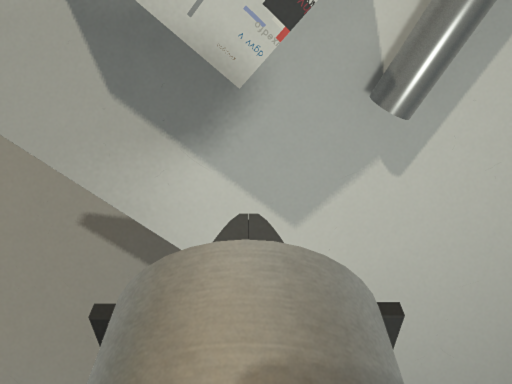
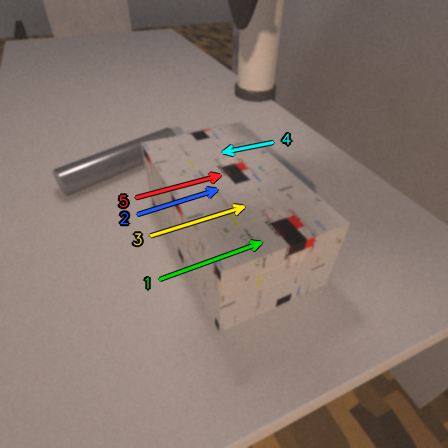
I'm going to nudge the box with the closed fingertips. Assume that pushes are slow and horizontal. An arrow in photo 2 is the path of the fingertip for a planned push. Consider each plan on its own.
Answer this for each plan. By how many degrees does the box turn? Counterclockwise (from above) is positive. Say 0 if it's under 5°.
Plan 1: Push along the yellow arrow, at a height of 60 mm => 25
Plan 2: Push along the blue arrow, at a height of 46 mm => -30
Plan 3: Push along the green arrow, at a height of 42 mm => 34
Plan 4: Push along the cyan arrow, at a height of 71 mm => 17
